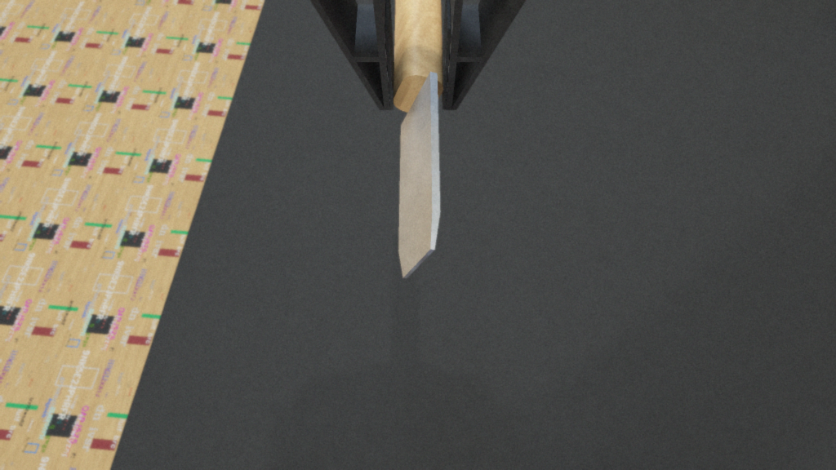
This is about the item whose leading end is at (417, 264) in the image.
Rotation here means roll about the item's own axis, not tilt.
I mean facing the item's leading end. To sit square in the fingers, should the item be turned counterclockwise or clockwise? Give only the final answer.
Counterclockwise
